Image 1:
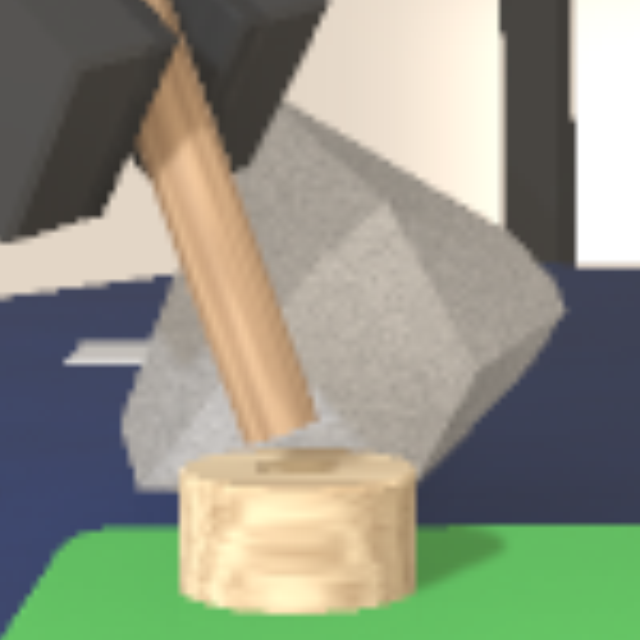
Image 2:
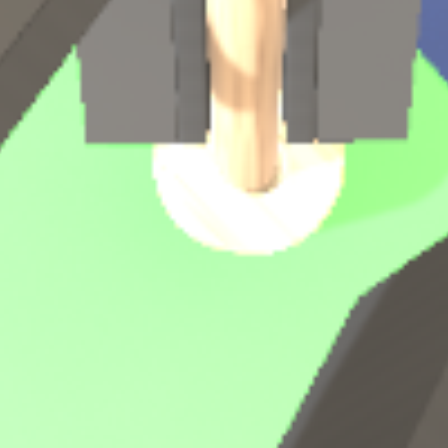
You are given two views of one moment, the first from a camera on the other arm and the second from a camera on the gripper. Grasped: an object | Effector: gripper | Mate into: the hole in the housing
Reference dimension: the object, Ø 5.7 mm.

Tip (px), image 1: [281, 431]
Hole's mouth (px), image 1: [297, 467]
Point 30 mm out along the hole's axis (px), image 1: [294, 50]
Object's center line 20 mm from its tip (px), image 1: [188, 168]
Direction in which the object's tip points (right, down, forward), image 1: [0.34, 0.94, -0.05]
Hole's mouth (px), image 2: [257, 161]
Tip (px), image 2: [246, 161]
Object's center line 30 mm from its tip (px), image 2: [246, 40]
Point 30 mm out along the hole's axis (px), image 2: [336, 152]
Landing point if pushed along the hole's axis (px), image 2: [240, 161]
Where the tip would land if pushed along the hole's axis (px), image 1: [282, 470]
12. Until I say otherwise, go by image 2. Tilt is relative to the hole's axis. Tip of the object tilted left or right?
Right
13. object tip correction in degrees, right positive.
-11.2
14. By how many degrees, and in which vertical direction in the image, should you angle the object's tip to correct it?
15.8° up
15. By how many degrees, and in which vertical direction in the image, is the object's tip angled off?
15.8° down
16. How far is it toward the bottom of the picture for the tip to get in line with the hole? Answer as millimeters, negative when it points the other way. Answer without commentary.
-0.1
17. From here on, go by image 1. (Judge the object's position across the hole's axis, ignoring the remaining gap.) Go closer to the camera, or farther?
Farther.
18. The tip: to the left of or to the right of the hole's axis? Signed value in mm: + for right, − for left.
-1.1
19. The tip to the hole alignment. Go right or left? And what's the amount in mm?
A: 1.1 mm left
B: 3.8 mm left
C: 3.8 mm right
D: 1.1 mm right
D
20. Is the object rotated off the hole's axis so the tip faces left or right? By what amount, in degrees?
Right, 19.2°
